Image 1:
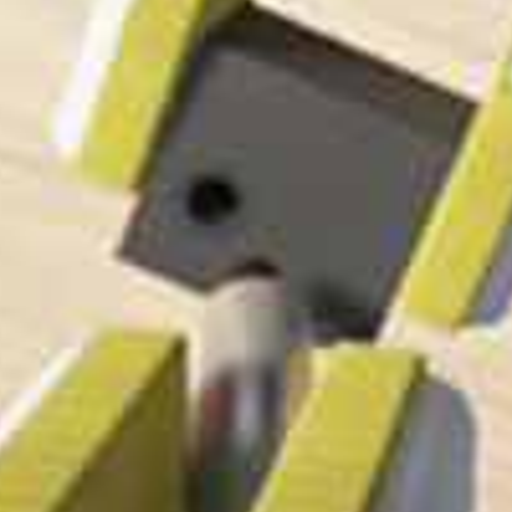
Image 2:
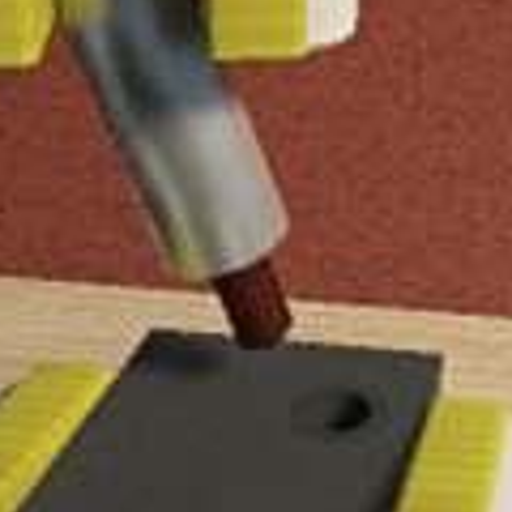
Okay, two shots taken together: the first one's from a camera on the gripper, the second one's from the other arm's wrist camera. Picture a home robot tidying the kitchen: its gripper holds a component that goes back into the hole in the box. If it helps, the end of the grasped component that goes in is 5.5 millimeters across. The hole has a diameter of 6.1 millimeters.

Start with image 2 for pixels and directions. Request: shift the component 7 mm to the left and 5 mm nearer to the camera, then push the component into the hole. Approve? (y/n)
No. That move goes the wrong way. Tilt the component's back end 18° to the right, pivoting on its tip. Move the component 7 mm to the right and 5 mm nearer to the camera. Then guide it straight in.
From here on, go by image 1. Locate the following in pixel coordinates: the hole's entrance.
(213, 202)
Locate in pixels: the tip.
(252, 277)
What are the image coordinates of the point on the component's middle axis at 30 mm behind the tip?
(255, 444)
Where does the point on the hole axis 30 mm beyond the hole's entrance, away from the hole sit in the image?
(98, 339)
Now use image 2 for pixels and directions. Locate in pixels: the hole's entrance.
(339, 412)
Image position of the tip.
(268, 337)
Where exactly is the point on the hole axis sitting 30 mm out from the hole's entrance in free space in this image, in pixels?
(341, 119)
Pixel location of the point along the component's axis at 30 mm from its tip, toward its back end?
(152, 58)
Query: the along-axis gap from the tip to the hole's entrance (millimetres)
5 mm
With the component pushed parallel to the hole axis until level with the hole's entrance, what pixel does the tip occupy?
(269, 384)
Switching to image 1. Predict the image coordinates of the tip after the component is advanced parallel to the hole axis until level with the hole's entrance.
(267, 255)
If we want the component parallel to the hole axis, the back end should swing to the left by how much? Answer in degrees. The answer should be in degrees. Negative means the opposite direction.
18
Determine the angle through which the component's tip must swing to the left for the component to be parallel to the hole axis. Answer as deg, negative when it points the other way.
-18
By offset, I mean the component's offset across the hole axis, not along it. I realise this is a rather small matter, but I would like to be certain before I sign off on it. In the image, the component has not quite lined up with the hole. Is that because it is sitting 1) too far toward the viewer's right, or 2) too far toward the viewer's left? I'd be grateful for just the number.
1
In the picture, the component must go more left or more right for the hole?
More left
